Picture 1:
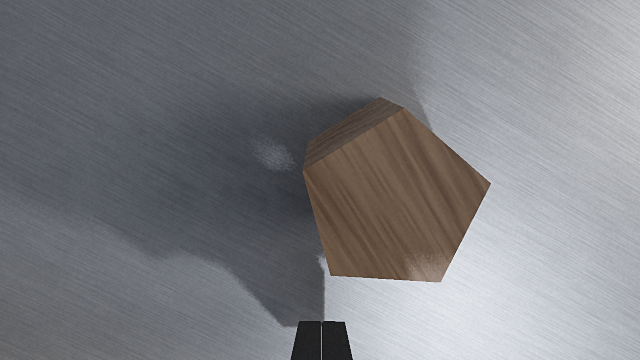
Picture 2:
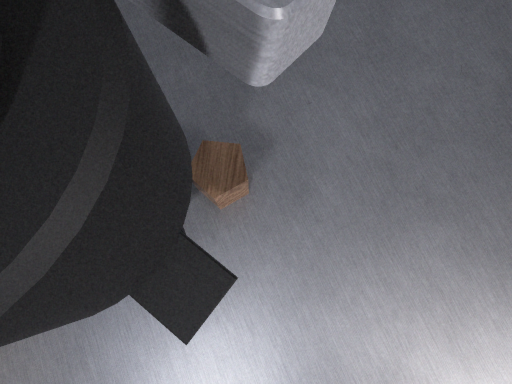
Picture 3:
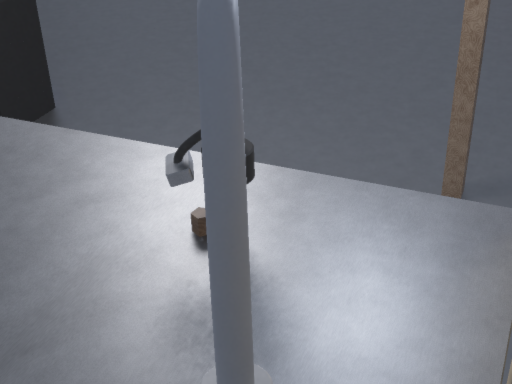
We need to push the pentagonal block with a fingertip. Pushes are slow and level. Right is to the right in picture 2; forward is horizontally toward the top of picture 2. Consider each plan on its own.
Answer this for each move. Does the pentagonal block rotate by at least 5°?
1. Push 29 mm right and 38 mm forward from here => Yes.
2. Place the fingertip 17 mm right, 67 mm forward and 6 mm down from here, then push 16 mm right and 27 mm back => No.
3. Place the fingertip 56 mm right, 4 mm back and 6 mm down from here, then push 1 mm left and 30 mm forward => Yes.
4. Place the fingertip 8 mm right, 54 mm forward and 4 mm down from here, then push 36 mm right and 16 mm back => Yes.
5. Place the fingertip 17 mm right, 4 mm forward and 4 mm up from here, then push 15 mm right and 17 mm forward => No.
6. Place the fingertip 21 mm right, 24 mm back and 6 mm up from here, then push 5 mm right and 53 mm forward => Yes.
